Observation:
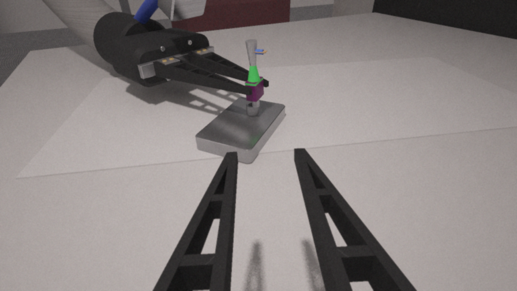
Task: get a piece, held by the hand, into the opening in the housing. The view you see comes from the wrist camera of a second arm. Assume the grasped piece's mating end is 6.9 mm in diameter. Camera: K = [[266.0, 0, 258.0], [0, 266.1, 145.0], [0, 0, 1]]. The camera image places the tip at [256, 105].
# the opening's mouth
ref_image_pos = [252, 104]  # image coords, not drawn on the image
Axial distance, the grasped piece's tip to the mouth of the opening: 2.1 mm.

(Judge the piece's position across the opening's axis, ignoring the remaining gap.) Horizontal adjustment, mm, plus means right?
-3.4 mm
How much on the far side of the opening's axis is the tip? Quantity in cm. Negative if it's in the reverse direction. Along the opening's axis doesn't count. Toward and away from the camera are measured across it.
-0.71
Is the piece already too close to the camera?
Yes
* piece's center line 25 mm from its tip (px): [254, 79]
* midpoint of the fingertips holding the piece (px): [259, 88]
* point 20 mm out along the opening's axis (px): [251, 84]
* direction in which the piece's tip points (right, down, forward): [0.06, 0.81, 0.58]
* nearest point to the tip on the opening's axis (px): [252, 102]
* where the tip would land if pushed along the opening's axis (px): [256, 107]
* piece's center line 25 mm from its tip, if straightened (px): [255, 79]
